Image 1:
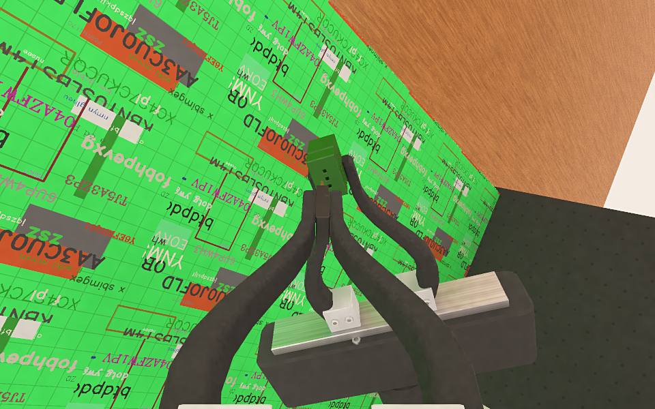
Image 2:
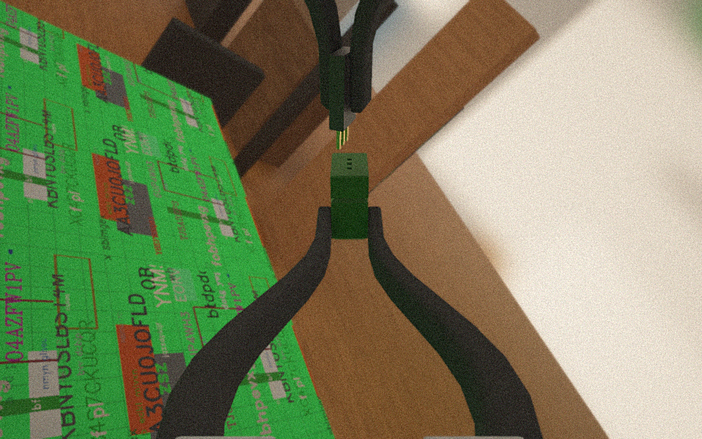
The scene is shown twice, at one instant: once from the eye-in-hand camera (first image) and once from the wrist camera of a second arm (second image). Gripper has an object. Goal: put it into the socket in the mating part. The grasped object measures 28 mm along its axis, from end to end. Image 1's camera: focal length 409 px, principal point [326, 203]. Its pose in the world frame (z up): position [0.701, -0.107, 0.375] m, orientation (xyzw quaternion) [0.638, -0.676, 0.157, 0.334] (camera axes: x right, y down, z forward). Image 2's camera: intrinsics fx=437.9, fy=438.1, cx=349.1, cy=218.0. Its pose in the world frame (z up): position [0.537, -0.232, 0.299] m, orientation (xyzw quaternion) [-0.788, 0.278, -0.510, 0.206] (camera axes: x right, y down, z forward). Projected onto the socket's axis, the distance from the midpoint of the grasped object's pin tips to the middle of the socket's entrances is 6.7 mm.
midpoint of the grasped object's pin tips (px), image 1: [322, 189]
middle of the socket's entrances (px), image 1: [327, 178]
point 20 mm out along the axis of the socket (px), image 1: [326, 204]
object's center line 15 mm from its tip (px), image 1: [322, 210]
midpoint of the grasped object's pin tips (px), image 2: [342, 144]
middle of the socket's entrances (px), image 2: [349, 163]
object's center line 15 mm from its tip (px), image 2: [343, 96]
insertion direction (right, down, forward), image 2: [0.00, 0.86, 0.51]
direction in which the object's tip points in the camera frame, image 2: [-0.02, 0.84, 0.54]
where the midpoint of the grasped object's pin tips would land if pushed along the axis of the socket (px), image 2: [342, 164]
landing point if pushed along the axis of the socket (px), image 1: [322, 181]
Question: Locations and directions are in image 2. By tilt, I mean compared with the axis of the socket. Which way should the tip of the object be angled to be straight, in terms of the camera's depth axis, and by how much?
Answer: Toward the camera, 2°
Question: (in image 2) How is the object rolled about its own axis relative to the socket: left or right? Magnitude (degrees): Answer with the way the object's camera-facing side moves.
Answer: 18° left
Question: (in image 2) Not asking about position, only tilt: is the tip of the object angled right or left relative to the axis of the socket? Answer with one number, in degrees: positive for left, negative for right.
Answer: 1
